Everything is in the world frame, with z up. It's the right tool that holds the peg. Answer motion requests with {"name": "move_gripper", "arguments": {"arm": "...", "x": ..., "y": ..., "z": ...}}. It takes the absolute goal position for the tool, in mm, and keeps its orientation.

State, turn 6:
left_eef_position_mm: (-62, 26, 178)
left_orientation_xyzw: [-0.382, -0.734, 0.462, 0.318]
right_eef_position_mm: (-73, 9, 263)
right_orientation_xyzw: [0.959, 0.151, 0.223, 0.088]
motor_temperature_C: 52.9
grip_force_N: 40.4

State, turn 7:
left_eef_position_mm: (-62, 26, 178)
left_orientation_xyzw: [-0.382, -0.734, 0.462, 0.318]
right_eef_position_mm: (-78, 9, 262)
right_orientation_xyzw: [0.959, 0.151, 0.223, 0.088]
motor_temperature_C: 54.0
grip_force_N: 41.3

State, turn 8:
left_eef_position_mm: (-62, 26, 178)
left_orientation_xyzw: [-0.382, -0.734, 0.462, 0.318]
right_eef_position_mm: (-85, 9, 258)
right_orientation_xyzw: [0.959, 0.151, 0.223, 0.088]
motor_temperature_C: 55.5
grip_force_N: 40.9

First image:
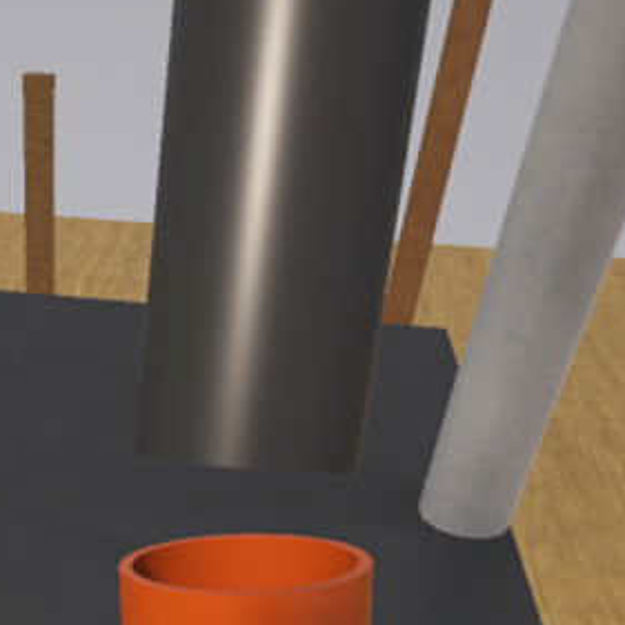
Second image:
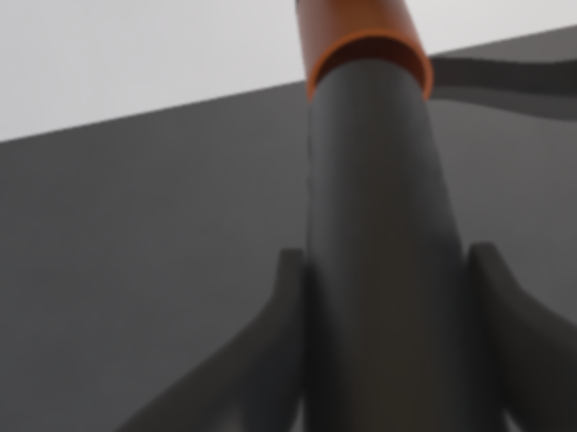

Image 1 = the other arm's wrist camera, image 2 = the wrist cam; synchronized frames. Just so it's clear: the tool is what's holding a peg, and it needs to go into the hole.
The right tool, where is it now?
(-85, 9, 258)
